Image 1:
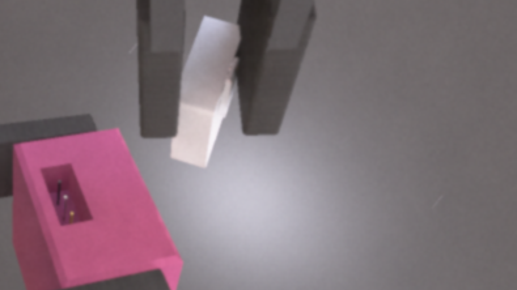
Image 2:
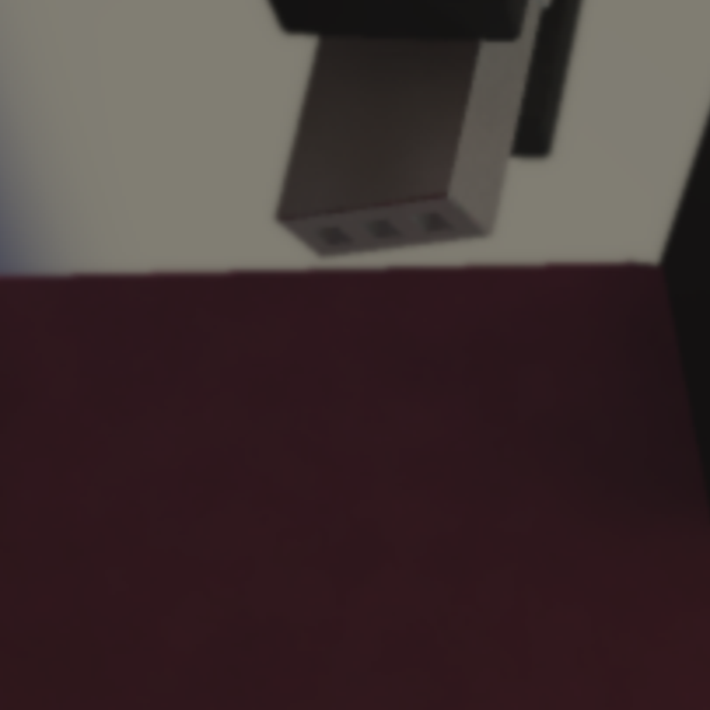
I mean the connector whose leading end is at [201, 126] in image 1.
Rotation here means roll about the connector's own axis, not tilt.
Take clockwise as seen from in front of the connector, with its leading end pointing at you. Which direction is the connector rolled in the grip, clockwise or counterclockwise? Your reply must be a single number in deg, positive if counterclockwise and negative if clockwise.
21
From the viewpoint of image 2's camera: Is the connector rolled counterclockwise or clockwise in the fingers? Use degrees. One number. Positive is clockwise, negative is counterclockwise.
-21
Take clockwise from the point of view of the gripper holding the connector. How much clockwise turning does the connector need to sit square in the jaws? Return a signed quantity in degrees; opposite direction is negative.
-21
